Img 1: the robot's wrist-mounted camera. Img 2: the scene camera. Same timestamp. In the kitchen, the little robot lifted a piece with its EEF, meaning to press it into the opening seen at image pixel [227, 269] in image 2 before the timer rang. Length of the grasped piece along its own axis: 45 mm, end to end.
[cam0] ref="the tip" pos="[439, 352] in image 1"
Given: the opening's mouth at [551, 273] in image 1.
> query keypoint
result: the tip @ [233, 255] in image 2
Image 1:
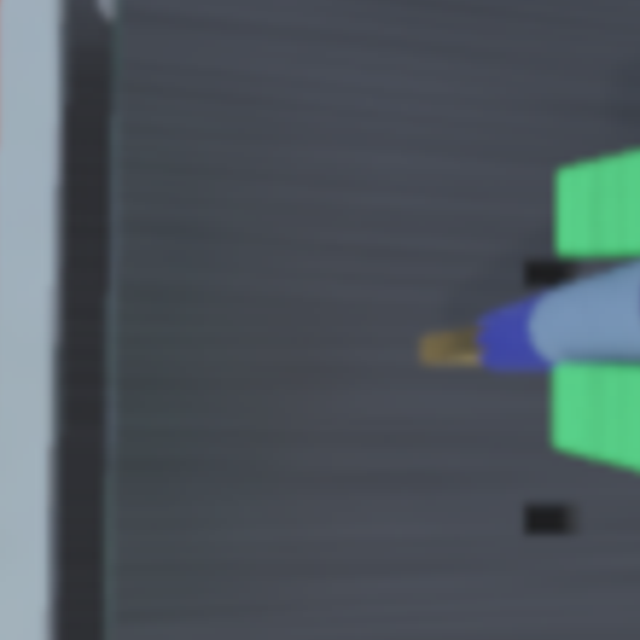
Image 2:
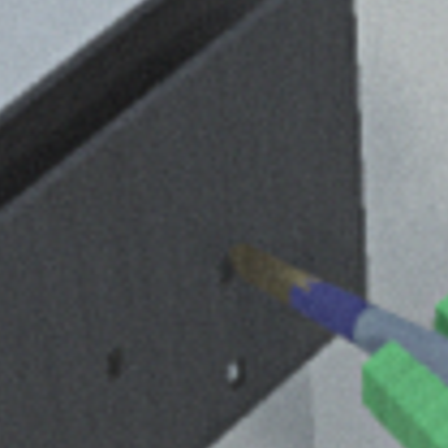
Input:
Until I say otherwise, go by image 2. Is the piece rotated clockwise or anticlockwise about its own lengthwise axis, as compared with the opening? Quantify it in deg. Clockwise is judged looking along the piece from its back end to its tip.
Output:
Hard to tell from this view: somewhere between 13.0 degrees clockwise and 15.0 degrees anticlockwise. A closer look or another angle would help.
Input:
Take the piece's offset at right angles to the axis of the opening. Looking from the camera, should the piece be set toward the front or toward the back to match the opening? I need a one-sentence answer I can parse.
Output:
It should be set toward the back.
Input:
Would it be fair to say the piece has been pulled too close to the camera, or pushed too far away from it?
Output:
pulled
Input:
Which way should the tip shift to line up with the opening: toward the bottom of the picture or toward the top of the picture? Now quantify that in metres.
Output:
0.0022 m down
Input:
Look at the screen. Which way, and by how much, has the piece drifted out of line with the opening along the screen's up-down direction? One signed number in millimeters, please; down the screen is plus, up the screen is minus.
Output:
-2.2 mm
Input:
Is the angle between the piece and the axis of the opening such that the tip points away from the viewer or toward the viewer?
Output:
away
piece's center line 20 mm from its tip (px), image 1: [539, 333]
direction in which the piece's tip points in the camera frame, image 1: [-0.45, 0.09, 0.89]
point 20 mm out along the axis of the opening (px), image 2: [327, 337]
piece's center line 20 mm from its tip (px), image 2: [339, 311]
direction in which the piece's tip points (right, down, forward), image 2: [-0.79, -0.41, 0.46]
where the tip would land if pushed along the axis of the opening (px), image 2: [178, 217]
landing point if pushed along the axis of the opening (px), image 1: [379, 357]
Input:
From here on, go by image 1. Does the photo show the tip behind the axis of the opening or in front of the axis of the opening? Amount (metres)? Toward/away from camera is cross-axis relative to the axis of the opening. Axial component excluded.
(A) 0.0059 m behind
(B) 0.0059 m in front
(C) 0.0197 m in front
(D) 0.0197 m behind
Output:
C
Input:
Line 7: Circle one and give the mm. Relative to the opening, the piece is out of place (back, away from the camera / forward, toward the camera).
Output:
Forward, toward the camera, 19.7 mm
